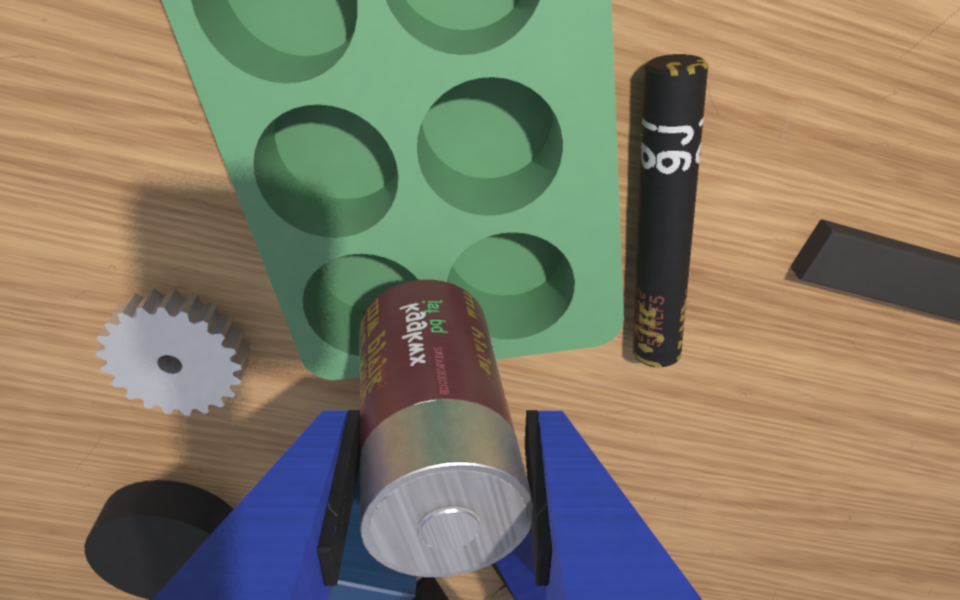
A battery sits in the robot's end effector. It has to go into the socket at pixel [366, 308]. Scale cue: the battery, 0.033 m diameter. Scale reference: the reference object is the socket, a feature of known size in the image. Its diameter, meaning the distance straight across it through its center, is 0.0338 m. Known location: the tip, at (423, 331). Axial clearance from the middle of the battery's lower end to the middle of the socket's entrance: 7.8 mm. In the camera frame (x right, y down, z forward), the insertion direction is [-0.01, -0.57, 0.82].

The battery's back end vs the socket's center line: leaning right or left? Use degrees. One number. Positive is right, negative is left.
+7

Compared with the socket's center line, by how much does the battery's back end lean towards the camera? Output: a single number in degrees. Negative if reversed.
+1
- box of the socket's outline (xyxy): [302, 253, 429, 356]
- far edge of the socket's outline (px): (361, 356)
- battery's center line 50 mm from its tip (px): (443, 480)
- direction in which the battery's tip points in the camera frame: [-0.14, -0.56, 0.81]
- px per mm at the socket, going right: 3.8
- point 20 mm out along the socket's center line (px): (356, 355)
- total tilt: 7°
